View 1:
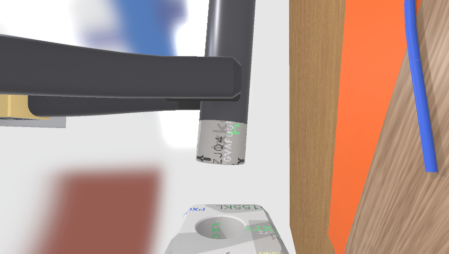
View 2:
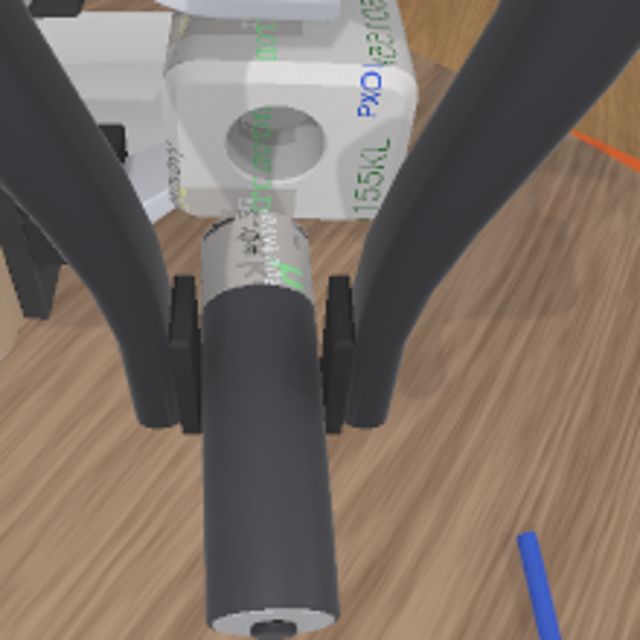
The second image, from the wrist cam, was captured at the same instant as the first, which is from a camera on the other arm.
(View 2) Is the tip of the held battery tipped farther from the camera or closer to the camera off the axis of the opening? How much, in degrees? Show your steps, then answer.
If it were straight, the held battery would be seen about 48° from end-on
It's seen about 52° from end-on
Its tail end leans 52 - 48 = 4° farther from the camera, so its tip points closer to the camera
Final answer: Closer, 4°
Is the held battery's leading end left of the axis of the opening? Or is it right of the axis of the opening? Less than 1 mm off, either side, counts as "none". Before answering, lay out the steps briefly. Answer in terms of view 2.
Tip at (254,243), opening at (275,146)
Gap along the axis ≈ 19.8 mm
Pushed straight in, it lands at (255,145)
Its miss has a component of 19.9 px left
Scale that way ≈ 6.74 px/mm
Offset = 19.9 / 6.74 = 3.0 mm
Final answer: Left
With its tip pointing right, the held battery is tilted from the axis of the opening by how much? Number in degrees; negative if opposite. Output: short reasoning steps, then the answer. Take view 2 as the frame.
Tip at (254,243)
50 mm back along its center line: (273,624)
If it were straight, that would be at (252,616)
The difference has a component of 20.8 px right
At about 9.67 px/mm, that's 20.8 / 9.67 = 2.2 mm
Its tail end leans asin(2.2 / 50) = 3° that way, so its tip points left
Final answer: -3
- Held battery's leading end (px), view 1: (220,162)
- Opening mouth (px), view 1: (220,225)
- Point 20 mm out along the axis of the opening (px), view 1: (220,159)
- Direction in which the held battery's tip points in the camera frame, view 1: [-0.07, 1.00, -0.06]
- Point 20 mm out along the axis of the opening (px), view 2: (277,245)
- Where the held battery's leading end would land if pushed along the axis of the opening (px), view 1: (220,230)
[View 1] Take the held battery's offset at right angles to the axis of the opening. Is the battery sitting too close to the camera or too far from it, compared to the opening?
Too close
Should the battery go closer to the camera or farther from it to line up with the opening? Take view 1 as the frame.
Farther
